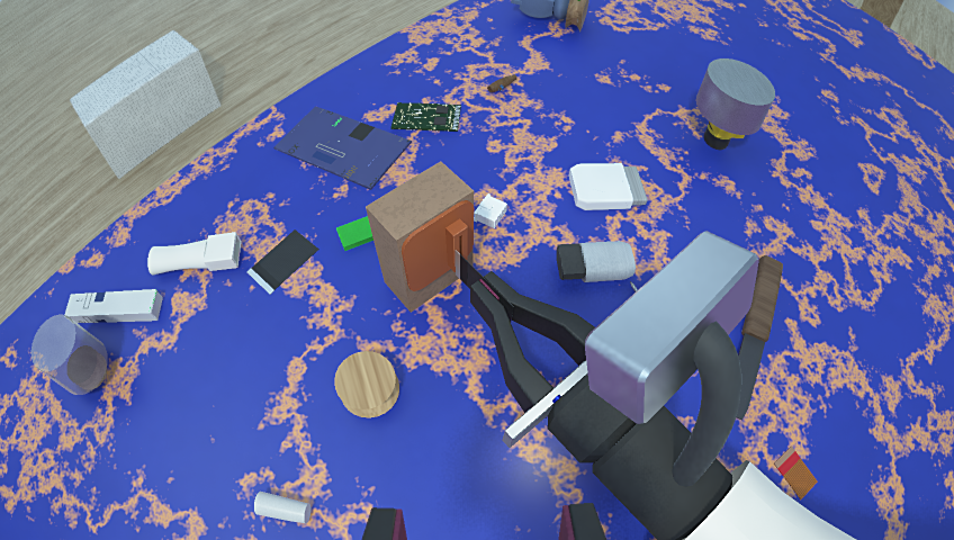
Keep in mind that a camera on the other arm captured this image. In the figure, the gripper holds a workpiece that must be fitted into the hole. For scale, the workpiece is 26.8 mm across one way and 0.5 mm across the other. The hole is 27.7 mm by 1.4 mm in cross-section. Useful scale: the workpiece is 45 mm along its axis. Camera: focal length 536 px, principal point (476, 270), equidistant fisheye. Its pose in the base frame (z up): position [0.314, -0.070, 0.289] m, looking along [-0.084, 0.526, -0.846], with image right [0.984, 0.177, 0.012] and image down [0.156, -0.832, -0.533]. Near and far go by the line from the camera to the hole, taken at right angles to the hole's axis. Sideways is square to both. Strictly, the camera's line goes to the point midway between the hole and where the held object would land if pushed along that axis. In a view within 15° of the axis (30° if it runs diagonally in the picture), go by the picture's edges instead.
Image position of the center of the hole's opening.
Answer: (461, 250)
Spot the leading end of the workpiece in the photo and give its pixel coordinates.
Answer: (455, 262)
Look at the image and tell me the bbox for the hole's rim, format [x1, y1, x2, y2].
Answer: [459, 235, 462, 265]
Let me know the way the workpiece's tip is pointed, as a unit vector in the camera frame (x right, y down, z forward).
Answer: [-0.67, -0.65, 0.36]
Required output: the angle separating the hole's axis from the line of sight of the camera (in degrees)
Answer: 64°
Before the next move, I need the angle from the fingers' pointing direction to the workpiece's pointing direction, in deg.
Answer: 1°
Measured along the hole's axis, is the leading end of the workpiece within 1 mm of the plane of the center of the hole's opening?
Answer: yes
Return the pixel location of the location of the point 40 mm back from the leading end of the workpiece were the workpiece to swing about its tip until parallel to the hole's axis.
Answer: (503, 311)
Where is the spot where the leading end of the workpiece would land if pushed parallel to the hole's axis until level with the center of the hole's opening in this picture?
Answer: (454, 261)
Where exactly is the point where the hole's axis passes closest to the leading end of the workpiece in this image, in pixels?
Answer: (461, 251)
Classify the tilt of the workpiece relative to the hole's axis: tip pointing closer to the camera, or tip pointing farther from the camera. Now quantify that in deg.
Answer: closer, 3°
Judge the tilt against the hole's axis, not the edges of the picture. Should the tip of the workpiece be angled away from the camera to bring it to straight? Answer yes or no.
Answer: yes
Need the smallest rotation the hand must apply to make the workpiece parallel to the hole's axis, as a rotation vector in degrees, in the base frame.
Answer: [-1, -2, -2]
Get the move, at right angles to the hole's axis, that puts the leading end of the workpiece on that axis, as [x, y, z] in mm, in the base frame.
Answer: [3.0, 3.6, 6.6]
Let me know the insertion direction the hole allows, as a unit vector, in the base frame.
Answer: [-0.77, 0.64, 0.00]
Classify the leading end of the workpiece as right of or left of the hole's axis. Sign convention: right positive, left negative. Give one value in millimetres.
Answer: -6.8
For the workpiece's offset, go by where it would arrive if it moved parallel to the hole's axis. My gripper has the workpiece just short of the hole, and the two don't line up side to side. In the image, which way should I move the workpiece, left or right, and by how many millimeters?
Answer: Right, 6.8 mm
